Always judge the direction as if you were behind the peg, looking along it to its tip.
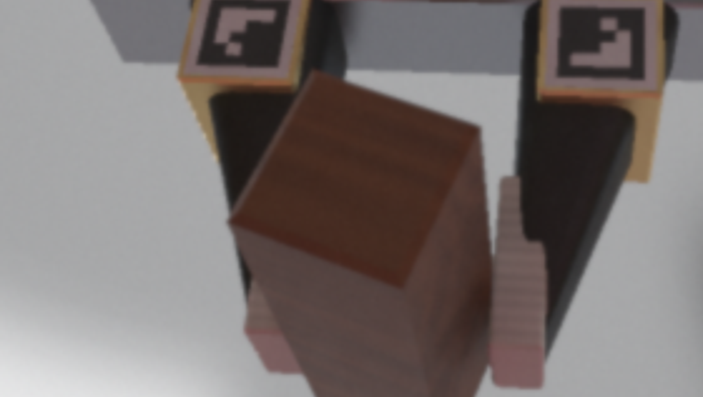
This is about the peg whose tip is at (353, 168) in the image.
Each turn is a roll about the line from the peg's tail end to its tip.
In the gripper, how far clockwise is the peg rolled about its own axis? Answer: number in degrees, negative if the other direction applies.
-19
